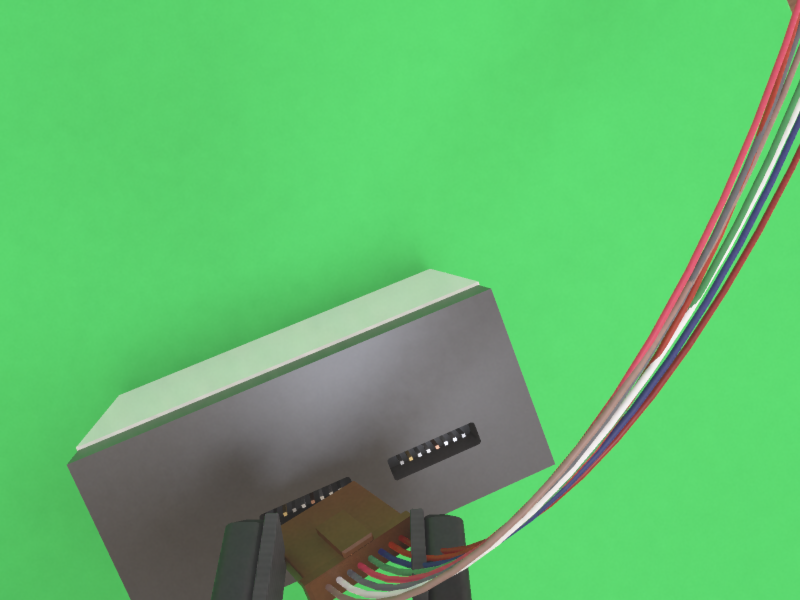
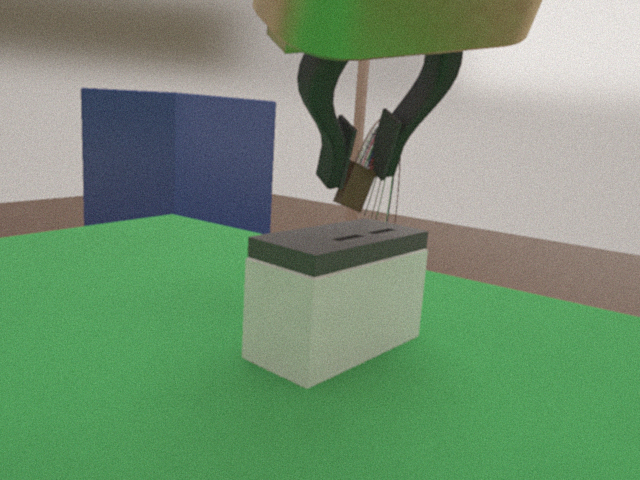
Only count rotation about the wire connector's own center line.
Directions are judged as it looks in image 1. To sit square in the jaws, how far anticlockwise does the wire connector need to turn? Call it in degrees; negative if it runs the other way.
-19
